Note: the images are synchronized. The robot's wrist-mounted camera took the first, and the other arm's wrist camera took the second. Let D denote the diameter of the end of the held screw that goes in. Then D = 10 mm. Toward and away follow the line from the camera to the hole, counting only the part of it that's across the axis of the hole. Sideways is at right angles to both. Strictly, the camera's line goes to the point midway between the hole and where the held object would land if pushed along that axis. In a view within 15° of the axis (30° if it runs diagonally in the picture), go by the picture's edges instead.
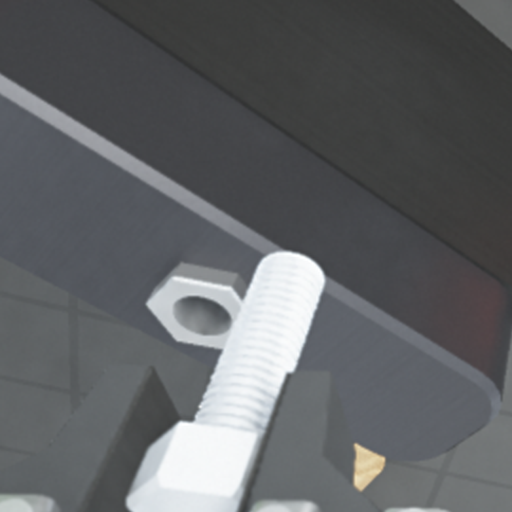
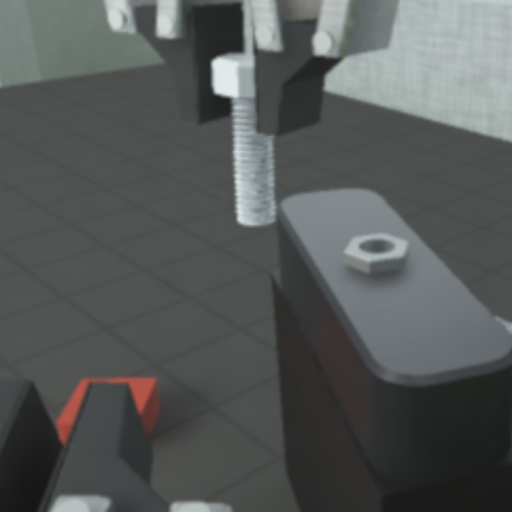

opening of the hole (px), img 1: (202, 316)
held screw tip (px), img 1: (292, 273)
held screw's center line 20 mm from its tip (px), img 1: (253, 376)
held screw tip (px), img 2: (256, 219)
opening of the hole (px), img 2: (377, 246)
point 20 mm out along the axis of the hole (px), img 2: (376, 179)
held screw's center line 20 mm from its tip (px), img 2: (253, 145)
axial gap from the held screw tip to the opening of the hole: 12 mm
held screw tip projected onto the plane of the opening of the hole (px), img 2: (259, 259)
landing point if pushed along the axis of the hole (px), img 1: (313, 225)
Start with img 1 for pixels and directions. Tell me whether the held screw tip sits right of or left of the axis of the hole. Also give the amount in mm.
right, 10 mm
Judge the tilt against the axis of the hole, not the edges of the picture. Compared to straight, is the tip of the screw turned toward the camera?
Yes
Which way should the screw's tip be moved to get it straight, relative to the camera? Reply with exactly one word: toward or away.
away
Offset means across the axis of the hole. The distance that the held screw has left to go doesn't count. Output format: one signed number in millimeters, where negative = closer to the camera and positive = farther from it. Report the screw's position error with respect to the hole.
-31
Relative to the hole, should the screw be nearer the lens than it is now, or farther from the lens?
Farther
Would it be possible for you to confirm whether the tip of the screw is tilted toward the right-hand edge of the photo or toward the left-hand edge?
It is tilted toward the left-hand edge.
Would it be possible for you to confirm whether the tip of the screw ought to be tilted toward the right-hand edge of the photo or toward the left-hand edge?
It ought to be tilted toward the right-hand edge.
